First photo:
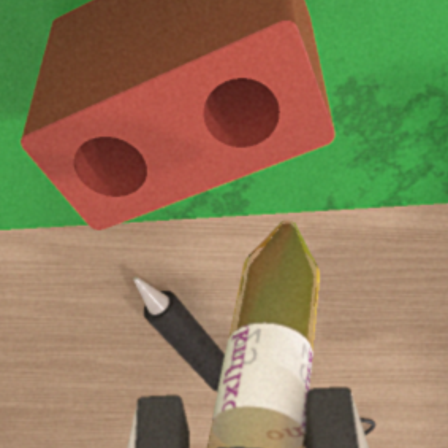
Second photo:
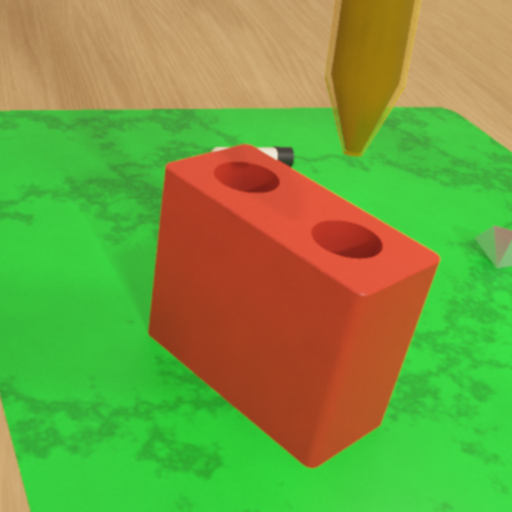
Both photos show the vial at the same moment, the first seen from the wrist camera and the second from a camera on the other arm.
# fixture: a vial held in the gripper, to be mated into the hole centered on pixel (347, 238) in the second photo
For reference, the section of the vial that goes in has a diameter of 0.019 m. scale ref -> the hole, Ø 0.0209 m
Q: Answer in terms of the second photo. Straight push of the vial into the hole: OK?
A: Not yet. Swing the vial's tail end 5 degrees right and 9 degrees toward the camera, pivoting on its tip. Shift the vial 4.2 mm right and 15.5 mm away from the camera. Then push it straight in.
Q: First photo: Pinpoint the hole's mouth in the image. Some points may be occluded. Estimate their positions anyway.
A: [241, 114]
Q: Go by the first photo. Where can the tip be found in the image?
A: [288, 227]
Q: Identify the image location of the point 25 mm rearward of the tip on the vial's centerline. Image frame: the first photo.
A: [277, 298]
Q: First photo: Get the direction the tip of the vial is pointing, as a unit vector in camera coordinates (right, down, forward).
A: [0.12, -0.80, 0.58]
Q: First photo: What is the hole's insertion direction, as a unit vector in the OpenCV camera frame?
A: [-0.06, -0.82, 0.57]
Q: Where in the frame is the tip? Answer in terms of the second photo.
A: [352, 153]
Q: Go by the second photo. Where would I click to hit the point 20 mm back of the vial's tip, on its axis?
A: [366, 69]
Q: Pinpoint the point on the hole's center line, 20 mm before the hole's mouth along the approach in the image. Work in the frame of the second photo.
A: [364, 174]
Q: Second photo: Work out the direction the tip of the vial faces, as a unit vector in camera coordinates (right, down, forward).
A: [-0.10, 0.88, 0.46]
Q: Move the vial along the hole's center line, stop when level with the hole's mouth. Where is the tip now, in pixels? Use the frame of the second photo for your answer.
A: [325, 261]
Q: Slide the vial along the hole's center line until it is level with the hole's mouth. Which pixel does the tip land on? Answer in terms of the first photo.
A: [278, 151]
